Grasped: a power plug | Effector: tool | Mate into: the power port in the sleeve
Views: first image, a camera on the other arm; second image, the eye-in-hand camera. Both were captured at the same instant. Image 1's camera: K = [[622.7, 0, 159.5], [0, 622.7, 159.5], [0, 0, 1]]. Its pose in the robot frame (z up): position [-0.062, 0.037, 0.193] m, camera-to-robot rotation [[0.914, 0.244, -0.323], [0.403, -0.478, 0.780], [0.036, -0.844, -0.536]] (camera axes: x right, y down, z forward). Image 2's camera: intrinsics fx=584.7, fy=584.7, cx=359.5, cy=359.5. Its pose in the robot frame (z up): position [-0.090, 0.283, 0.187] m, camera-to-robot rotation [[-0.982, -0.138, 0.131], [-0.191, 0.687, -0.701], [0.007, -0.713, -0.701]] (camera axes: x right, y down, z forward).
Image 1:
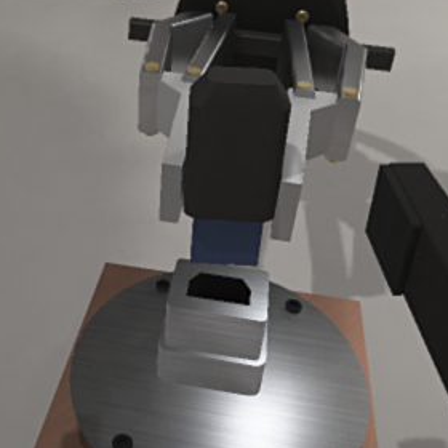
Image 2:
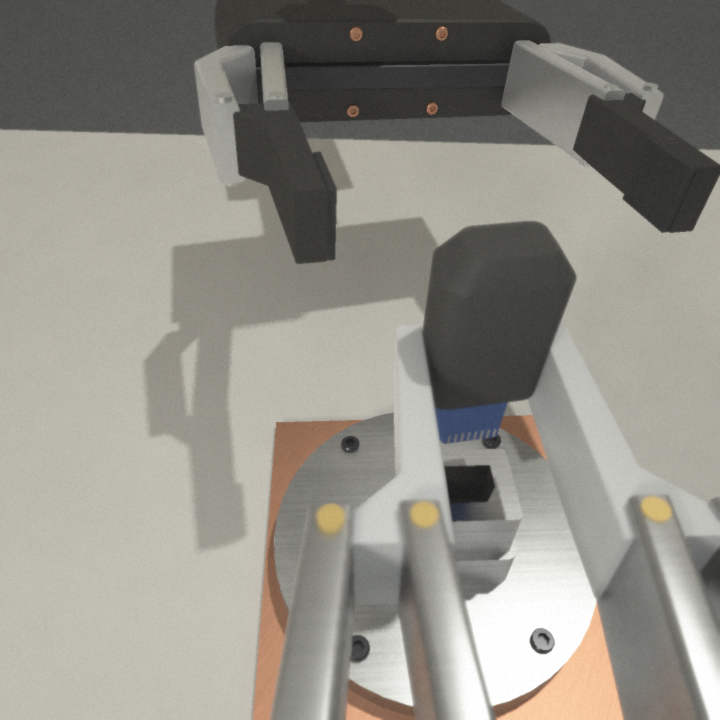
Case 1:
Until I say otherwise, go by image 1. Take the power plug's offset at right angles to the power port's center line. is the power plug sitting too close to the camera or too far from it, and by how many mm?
too close to the camera, 6 mm
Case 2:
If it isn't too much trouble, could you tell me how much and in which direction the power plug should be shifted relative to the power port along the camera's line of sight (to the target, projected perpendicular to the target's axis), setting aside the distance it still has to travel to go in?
6 mm away from the camera
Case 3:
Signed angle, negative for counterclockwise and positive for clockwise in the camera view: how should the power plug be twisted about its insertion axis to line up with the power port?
7.8°
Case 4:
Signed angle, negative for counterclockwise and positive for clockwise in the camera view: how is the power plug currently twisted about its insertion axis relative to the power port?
-7.8°
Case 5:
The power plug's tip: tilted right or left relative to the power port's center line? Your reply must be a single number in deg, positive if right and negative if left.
+0.6
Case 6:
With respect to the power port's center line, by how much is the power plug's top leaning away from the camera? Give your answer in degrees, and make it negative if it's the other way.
+2.7
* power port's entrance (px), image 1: (219, 287)
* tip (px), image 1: (223, 253)
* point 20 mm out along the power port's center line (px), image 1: (225, 241)
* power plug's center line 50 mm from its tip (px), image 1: (238, 104)
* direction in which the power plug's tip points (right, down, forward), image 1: [-0.03, 0.87, 0.49]
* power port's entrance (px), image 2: (457, 483)
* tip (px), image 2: (463, 423)
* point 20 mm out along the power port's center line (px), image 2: (467, 440)
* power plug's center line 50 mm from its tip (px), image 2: (501, 274)
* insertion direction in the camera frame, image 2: [-0.01, 0.71, 0.70]
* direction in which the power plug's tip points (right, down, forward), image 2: [-0.02, 0.68, 0.73]
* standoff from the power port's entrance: 20 mm
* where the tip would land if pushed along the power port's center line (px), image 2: (454, 467)
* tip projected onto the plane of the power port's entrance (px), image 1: (217, 299)
